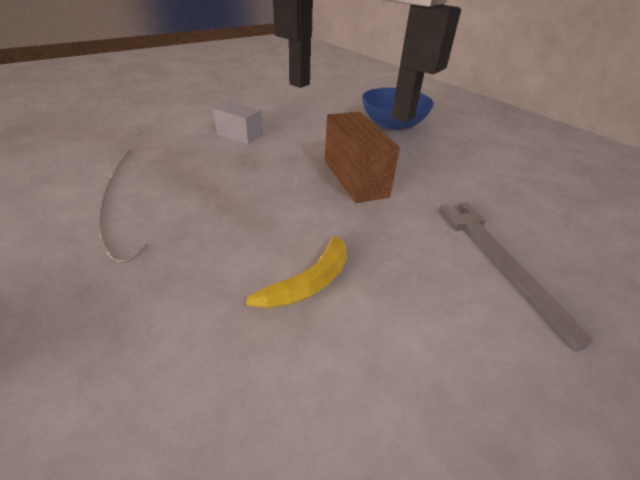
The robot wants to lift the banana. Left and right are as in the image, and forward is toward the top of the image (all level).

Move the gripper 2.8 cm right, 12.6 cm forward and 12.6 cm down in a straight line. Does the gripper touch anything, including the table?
No.
